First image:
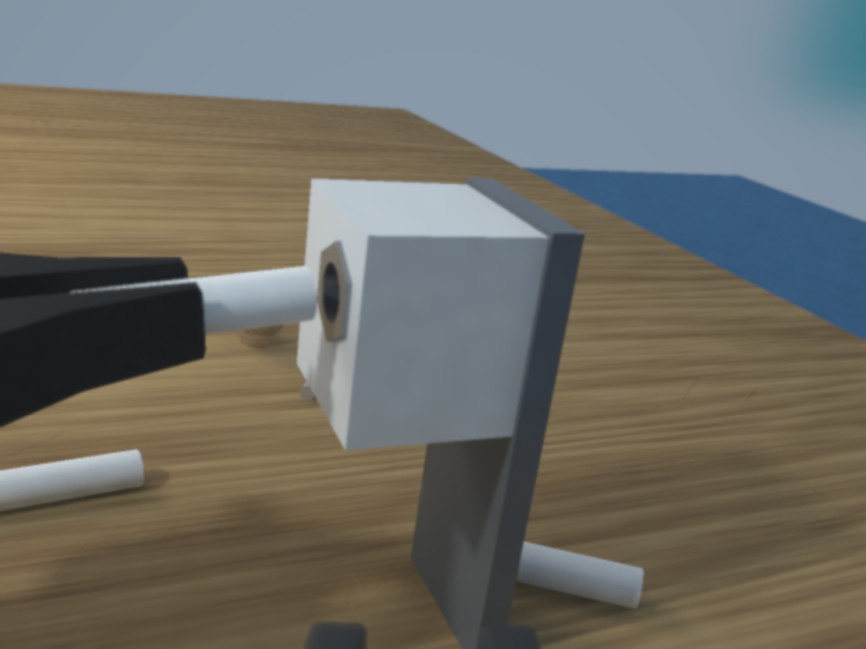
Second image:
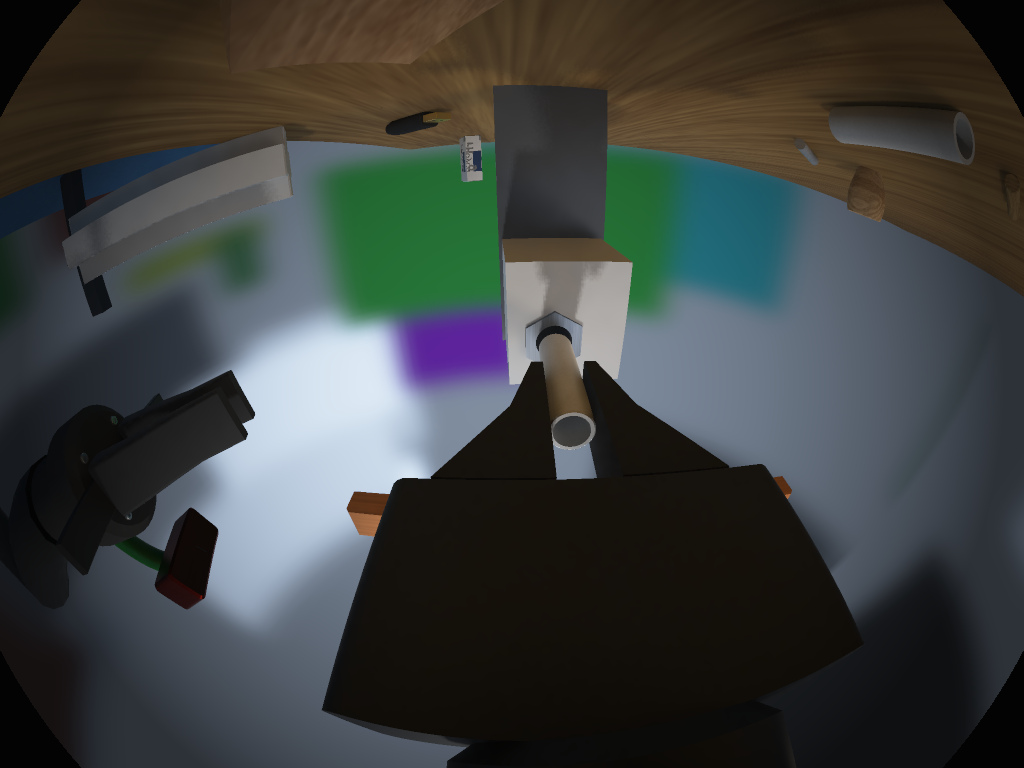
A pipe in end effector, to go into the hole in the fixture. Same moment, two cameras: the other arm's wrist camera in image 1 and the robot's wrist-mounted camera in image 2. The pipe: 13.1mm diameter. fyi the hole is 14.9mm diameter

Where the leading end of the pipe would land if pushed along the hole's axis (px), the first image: (331, 293)
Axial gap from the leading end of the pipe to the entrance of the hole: 5.7 mm
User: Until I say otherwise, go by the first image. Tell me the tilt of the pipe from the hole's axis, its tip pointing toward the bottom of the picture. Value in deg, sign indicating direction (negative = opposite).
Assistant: -6
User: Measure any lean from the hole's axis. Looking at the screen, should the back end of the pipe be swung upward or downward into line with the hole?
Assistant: upward
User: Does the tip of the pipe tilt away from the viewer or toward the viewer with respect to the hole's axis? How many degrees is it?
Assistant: 2° away
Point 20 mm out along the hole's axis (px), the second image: (562, 368)
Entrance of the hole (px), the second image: (554, 342)
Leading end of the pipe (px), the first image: (308, 293)
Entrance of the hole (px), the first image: (330, 292)
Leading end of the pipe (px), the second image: (555, 349)
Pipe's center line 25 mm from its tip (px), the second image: (561, 380)
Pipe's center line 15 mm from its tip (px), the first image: (246, 301)
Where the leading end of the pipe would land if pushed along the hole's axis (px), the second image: (553, 342)
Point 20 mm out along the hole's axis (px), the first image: (248, 293)
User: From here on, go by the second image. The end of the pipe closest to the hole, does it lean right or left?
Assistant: It leans right.
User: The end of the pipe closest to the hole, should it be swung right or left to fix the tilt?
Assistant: It should be swung left.
